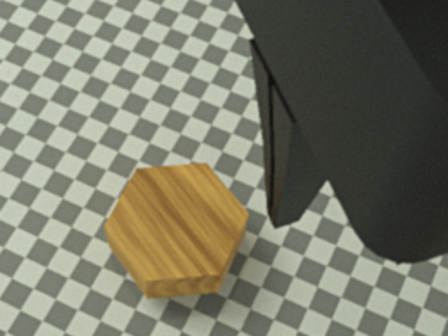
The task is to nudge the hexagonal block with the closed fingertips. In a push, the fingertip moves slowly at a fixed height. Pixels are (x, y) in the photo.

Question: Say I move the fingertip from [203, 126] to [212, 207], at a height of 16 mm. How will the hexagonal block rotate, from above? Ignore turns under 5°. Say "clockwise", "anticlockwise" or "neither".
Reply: clockwise
